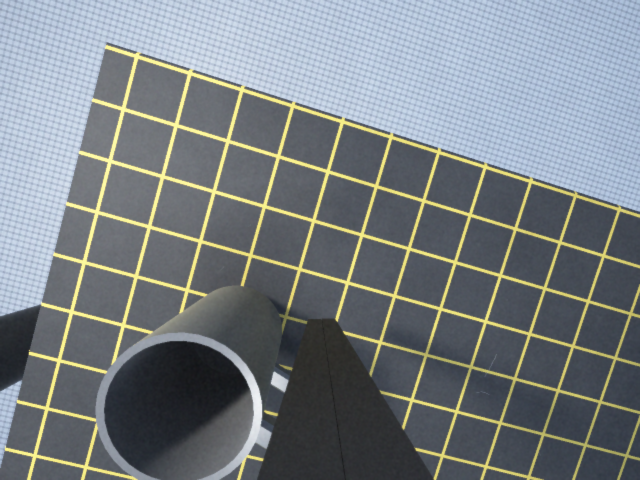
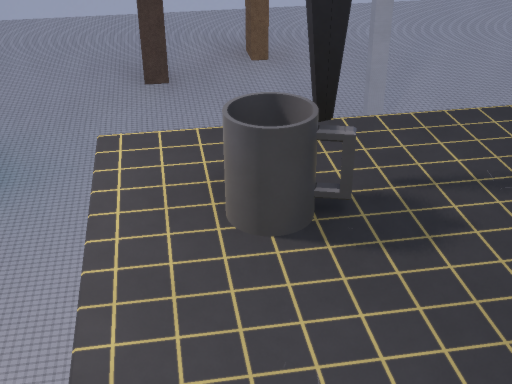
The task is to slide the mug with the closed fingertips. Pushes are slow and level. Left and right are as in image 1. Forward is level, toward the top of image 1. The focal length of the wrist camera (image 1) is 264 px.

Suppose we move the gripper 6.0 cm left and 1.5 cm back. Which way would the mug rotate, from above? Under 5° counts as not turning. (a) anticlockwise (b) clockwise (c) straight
a

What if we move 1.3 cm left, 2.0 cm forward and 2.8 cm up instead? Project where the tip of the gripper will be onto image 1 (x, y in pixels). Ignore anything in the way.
[295, 303]

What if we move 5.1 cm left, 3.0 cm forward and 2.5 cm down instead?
[237, 261]

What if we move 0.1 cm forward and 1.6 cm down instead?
[320, 311]

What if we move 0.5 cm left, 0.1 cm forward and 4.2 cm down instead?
[311, 300]
